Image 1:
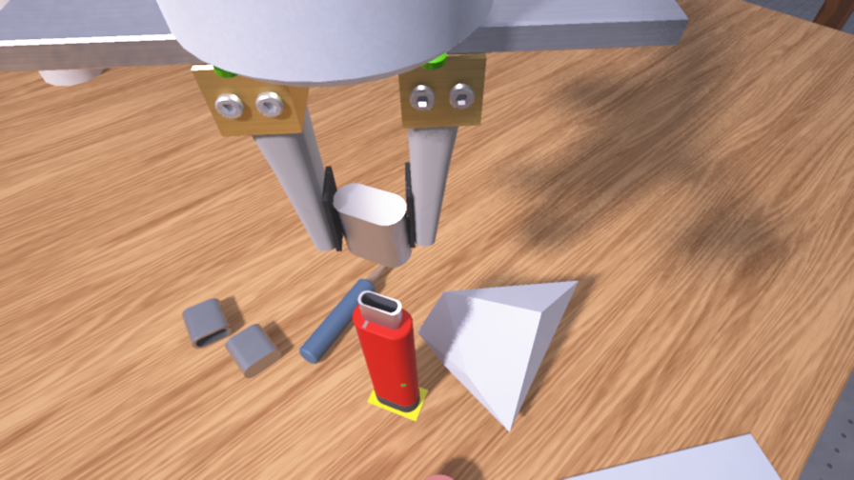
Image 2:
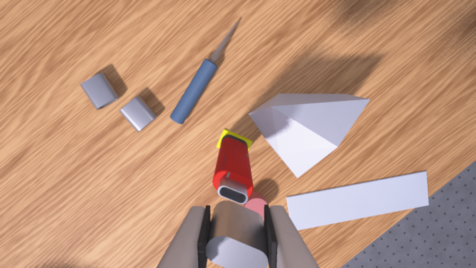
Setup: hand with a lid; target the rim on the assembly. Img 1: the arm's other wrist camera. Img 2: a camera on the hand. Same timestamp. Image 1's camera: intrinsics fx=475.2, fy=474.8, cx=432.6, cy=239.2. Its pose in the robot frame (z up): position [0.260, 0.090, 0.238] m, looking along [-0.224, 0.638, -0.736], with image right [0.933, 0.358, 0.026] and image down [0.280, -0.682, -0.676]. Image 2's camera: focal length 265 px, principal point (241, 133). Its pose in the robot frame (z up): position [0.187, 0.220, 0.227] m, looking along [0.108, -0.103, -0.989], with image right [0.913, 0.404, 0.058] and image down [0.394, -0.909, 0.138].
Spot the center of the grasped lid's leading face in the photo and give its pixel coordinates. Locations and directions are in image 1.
(379, 247)
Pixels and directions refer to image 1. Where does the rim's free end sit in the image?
(379, 302)
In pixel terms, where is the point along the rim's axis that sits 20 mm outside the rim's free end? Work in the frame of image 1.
(373, 271)
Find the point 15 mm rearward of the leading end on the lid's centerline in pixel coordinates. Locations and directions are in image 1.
(372, 219)
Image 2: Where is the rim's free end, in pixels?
(232, 195)
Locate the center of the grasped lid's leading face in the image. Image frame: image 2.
(238, 217)
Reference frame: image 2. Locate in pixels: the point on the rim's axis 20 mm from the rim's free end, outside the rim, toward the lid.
(232, 215)
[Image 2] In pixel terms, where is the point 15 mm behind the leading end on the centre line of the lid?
(237, 241)
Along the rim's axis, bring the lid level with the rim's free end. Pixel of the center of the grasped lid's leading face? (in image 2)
(237, 188)
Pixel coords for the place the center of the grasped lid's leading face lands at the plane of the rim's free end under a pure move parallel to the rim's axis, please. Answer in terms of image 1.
(386, 293)
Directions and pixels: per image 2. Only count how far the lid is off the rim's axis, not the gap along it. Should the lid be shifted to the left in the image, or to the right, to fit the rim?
It should be shifted to the left.
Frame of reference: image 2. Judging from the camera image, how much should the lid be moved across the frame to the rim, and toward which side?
2.6 mm toward the left
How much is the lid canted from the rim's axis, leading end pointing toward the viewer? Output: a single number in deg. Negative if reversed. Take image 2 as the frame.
3
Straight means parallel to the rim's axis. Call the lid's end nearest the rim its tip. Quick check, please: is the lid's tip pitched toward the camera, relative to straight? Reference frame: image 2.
Yes
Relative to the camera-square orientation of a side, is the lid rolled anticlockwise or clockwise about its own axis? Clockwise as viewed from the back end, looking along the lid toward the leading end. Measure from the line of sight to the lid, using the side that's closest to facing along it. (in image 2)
Clockwise
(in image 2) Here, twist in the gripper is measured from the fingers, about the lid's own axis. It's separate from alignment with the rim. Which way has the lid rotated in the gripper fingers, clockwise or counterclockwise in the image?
Clockwise
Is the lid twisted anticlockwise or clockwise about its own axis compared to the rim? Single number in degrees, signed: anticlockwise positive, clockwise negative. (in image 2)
-2
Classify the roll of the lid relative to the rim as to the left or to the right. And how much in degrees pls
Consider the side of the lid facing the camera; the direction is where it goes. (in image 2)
2 degrees right
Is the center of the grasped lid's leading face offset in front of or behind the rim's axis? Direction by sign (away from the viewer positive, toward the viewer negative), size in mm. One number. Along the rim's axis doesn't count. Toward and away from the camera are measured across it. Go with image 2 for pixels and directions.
-3.8
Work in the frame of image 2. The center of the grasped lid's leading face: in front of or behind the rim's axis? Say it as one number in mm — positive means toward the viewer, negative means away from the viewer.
3.8
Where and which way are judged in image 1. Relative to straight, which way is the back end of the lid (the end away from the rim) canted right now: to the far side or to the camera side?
Camera side
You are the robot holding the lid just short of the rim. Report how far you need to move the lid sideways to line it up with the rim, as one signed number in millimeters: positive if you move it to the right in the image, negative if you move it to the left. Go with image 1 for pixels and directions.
-3.2 mm
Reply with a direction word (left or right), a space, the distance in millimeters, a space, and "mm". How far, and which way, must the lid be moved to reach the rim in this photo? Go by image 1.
left 3.2 mm
